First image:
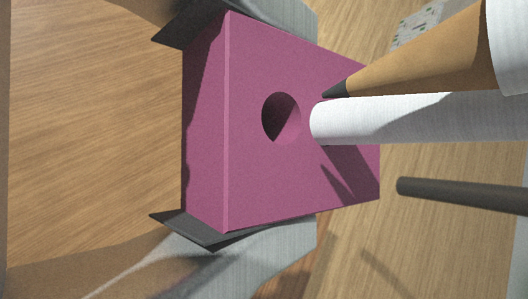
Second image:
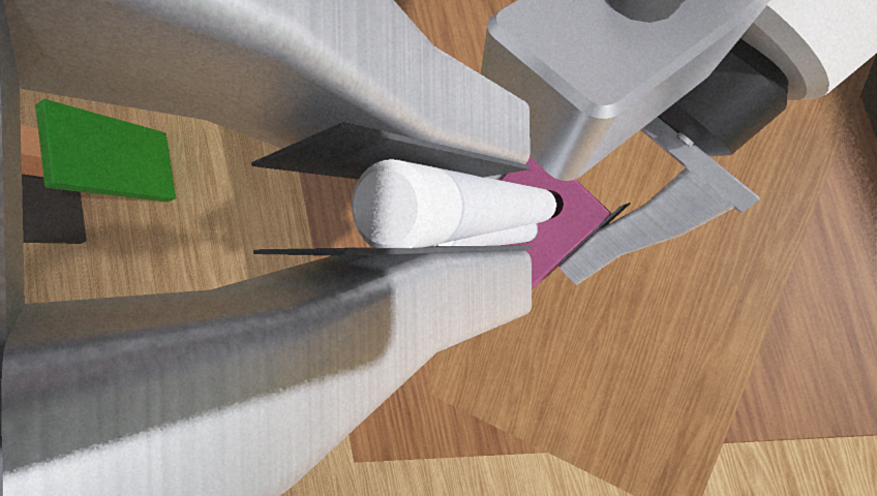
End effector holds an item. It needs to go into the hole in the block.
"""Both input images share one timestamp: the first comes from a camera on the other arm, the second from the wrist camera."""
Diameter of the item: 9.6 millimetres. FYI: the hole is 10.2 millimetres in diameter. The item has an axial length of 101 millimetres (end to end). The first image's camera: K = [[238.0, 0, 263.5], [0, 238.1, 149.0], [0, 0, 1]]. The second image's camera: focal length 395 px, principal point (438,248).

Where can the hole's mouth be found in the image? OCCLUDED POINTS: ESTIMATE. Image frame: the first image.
(282,118)
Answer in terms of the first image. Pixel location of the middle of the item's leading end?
(323,95)
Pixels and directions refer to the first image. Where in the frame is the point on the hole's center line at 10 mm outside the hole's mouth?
(324,111)
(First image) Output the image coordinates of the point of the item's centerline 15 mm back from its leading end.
(441,59)
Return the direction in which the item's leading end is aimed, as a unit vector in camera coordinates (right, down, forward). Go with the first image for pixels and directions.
[-0.61, 0.07, 0.79]
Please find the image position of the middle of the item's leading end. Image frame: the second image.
(549,205)
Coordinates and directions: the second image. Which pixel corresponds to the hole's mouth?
(548,204)
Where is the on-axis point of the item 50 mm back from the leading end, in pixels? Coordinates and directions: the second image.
(511,205)
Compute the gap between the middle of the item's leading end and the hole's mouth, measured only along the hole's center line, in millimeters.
10.6 mm
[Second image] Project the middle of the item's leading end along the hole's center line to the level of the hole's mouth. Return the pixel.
(555,206)
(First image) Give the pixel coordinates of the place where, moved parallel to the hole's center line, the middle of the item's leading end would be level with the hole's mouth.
(278,105)
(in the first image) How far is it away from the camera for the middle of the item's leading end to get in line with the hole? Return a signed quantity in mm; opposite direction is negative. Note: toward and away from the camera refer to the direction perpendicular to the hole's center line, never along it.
0.5
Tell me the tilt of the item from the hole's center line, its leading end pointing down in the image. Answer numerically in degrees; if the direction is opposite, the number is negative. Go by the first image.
3
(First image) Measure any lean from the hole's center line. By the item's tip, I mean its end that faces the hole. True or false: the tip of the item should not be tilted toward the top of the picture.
False
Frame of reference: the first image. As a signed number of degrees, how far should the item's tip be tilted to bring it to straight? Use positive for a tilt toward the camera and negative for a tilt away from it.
-2°
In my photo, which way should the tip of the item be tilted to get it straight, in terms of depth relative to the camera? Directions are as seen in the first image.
Away from the camera
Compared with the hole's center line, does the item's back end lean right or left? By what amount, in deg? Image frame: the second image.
Right, 2°
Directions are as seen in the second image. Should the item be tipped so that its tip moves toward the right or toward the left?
Its tip should move toward the right.
